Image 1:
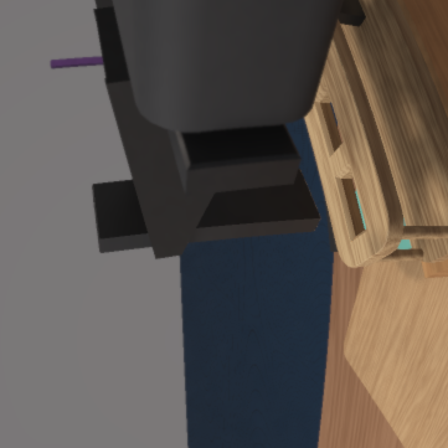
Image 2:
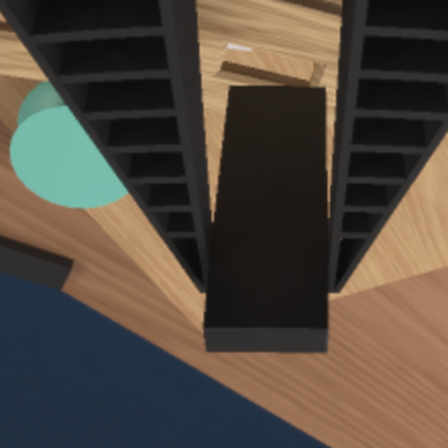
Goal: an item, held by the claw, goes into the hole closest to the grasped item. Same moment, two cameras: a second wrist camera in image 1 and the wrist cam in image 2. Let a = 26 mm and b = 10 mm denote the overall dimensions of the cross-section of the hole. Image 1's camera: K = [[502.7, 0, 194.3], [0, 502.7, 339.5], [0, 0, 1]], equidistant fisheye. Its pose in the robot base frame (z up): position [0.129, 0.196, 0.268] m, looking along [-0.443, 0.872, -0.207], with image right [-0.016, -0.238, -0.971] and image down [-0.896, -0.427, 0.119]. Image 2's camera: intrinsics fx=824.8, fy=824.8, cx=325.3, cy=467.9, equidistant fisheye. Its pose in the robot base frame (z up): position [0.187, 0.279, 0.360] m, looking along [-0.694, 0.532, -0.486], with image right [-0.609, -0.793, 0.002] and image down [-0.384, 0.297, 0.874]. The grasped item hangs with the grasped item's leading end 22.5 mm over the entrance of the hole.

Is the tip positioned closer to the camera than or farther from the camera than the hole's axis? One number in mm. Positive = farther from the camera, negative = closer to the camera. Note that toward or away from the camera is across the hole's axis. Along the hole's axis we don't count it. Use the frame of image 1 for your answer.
-7
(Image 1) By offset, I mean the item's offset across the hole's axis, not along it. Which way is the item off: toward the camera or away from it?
Toward the camera, 7 mm.
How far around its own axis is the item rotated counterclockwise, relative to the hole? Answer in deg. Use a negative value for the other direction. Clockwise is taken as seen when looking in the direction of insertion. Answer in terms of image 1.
16
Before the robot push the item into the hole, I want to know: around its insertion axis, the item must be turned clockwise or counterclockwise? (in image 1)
Clockwise
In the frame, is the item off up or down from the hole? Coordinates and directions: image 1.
up
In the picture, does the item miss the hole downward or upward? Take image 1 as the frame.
It misses upward in the picture.
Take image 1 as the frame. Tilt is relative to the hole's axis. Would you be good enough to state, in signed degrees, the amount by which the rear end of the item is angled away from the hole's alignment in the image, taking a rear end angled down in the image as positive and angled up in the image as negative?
+2°
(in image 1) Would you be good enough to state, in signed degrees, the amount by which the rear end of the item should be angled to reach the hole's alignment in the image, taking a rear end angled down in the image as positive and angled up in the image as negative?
-2°
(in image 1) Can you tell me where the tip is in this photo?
(308, 199)
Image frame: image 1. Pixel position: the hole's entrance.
(350, 202)
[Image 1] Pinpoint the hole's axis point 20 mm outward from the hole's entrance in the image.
(306, 203)
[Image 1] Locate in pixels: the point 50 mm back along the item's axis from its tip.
(175, 209)
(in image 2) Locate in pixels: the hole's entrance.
(269, 69)
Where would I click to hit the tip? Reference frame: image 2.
(277, 97)
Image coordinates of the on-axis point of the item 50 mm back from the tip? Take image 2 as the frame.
(270, 238)
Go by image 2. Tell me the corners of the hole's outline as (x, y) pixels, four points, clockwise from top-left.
(227, 45), (319, 67), (308, 94), (219, 73)
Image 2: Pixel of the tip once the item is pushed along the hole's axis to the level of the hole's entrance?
(281, 51)
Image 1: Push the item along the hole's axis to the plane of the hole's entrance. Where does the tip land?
(359, 198)
